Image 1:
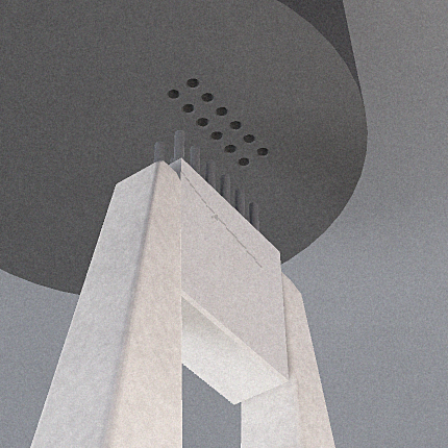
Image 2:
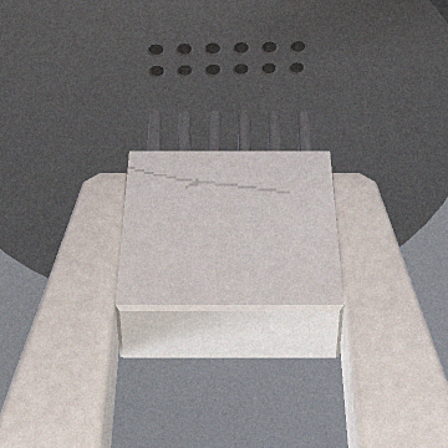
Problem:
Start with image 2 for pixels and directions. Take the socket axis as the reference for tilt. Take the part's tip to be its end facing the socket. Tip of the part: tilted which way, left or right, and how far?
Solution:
2° to the right

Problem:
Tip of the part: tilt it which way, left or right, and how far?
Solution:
2° to the left

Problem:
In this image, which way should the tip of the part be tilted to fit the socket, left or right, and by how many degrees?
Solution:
Left, 2 degrees

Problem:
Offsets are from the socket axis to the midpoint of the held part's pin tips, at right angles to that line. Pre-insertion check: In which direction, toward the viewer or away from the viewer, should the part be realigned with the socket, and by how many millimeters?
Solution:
Toward the viewer, 2 mm
